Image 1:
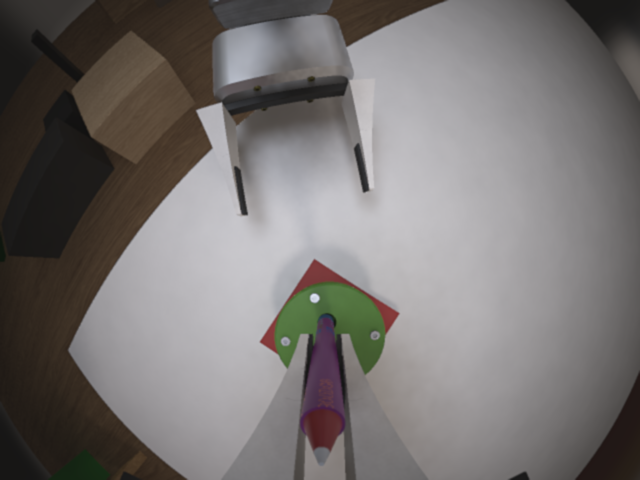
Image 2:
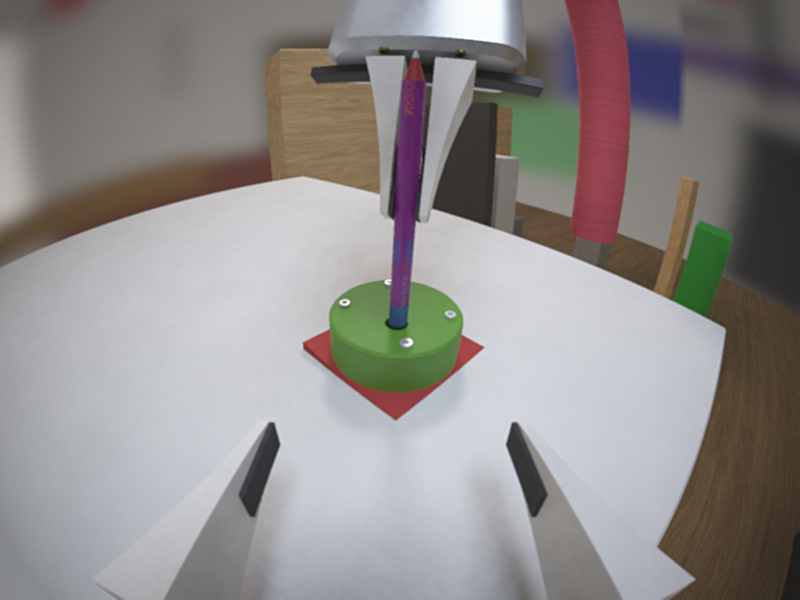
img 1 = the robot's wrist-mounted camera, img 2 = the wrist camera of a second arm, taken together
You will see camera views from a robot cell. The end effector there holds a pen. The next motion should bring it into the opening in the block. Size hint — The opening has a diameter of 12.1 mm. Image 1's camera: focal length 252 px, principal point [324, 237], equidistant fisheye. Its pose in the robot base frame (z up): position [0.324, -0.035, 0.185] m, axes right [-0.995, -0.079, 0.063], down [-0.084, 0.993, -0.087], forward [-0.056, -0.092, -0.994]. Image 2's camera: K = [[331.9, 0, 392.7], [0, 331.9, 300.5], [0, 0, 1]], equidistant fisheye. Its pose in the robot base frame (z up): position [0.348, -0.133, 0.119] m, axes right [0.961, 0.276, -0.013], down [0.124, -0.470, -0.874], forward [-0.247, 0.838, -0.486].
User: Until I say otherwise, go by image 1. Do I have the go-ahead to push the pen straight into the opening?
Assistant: Yes. It's lined up and straight, so push it straight in.
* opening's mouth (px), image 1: [327, 322]
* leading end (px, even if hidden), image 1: [325, 321]
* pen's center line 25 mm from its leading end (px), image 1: [325, 330]
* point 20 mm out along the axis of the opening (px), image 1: [327, 329]
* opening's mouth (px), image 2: [396, 323]
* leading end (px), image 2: [397, 322]
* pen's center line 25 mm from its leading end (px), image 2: [401, 279]
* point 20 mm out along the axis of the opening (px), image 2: [398, 289]
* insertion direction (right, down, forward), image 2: [-0.04, 0.85, 0.53]
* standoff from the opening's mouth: 1 mm
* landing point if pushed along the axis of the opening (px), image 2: [397, 324]
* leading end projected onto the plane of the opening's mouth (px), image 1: [325, 320]
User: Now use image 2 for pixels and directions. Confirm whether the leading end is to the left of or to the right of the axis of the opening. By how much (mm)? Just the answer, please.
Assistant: 1 mm right
